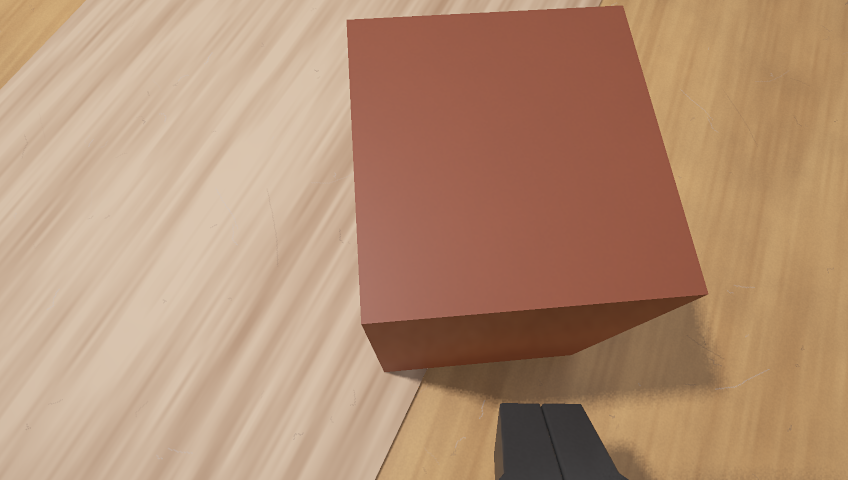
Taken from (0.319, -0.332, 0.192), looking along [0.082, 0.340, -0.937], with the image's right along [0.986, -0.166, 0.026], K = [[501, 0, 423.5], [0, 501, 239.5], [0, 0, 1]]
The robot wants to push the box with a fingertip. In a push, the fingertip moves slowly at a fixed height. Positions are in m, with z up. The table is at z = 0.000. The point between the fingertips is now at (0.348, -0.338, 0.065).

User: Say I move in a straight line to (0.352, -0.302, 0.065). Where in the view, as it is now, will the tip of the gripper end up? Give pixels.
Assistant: (515, 285)

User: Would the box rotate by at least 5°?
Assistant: No

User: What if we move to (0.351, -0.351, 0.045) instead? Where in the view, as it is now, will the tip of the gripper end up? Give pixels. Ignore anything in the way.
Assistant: (541, 478)

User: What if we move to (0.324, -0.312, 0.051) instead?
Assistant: (417, 348)
